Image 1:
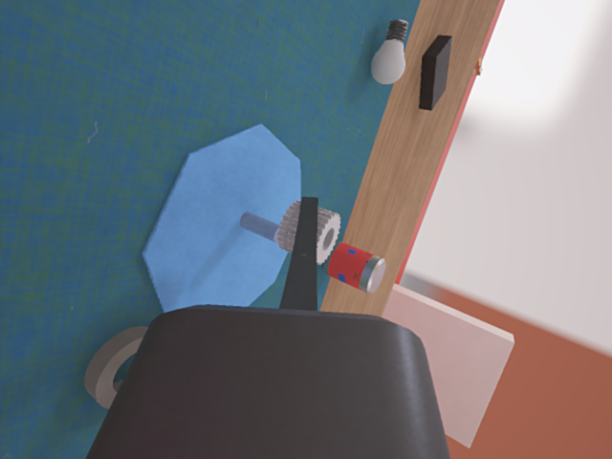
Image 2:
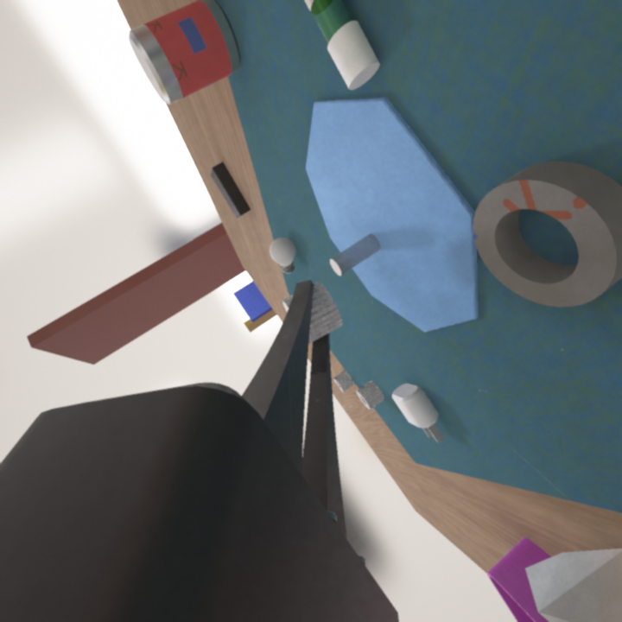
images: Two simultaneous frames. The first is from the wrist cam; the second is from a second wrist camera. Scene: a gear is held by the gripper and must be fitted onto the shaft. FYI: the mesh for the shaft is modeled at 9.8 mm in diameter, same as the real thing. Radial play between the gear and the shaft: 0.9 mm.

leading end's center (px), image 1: (291, 224)
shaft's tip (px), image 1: (279, 234)
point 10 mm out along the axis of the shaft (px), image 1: (294, 241)
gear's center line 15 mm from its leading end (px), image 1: (318, 235)
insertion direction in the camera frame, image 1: [-0.82, -0.33, 0.47]
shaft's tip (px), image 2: (335, 267)
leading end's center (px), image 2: (329, 304)
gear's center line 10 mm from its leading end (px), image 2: (312, 313)
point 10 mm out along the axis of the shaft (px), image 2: (319, 278)
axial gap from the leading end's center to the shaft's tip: 11.9 mm
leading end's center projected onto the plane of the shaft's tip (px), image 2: (347, 291)
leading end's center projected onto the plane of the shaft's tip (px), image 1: (272, 217)
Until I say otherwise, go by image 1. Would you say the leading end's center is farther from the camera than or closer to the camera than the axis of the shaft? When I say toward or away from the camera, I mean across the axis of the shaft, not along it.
closer
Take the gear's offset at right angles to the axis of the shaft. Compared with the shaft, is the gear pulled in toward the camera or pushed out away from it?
Pulled in
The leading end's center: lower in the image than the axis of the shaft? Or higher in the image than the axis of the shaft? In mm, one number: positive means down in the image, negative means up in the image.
-7.0
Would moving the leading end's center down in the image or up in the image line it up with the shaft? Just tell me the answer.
down
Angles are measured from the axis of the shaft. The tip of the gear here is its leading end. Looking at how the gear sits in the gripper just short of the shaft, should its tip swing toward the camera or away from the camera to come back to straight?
Its tip should swing 5.8° away from the camera.
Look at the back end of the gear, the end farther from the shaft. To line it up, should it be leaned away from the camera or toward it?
Toward it
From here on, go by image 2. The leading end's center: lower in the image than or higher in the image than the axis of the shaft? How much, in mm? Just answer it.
13.7 mm lower
